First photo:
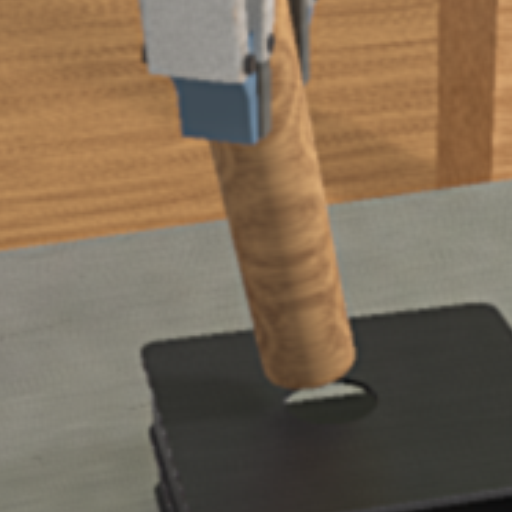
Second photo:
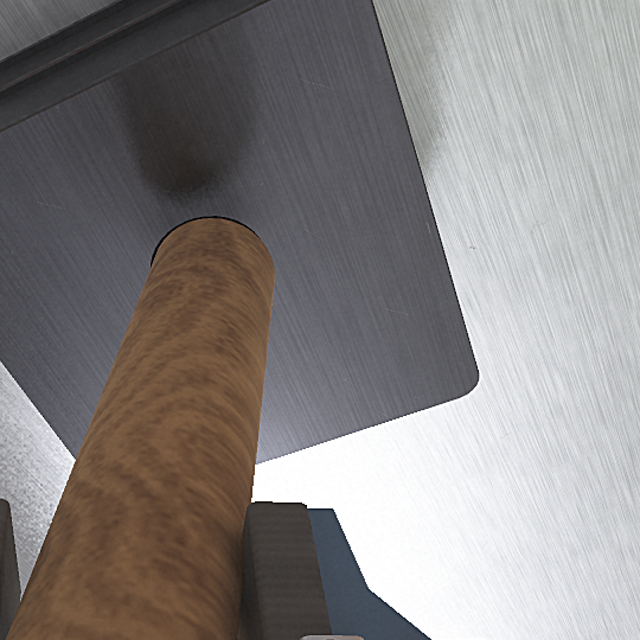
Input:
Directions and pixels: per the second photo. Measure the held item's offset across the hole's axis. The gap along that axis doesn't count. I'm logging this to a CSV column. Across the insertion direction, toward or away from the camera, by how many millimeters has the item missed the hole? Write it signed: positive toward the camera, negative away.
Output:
5.7

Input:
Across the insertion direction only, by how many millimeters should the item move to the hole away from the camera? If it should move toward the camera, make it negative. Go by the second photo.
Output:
+5.7 mm

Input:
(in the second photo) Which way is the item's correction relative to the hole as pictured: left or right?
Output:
Left

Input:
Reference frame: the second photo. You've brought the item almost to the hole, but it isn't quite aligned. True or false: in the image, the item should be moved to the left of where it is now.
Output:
True

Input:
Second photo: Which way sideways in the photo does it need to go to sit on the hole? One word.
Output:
left

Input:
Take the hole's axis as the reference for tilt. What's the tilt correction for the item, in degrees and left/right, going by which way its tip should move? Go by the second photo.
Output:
9.3° left

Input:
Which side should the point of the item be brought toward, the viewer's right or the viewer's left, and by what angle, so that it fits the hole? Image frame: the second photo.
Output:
The viewer's left, 9.3°

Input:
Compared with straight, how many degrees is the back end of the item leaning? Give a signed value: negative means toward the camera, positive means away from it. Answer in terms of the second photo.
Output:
-7.3°
